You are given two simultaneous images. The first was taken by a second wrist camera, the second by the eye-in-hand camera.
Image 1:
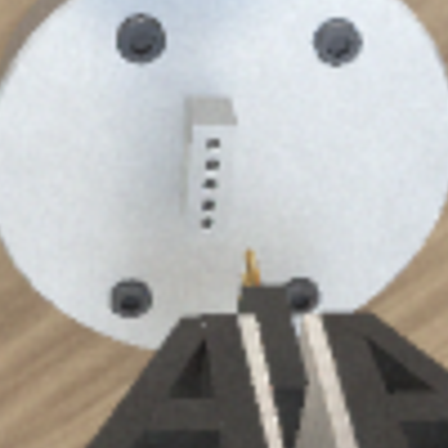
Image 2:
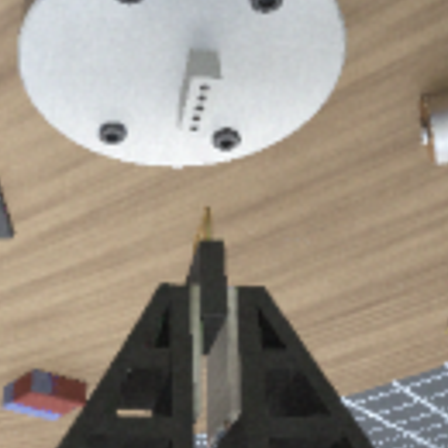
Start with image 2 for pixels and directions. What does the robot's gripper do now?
Move the grasped connector 0.8 mm right and 1.9 mm to the near side. Then guide it straight in.
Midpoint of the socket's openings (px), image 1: [210, 185]
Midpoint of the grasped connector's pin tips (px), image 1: [243, 298]
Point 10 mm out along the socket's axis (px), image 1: [221, 240]
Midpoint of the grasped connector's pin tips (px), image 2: [201, 226]
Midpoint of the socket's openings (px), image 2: [199, 108]
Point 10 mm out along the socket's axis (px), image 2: [202, 157]
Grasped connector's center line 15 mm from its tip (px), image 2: [205, 316]
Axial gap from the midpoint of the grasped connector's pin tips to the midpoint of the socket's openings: 21.5 mm
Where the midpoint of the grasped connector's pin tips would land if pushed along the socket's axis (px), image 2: [195, 116]
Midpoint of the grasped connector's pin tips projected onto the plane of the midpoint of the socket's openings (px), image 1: [215, 170]
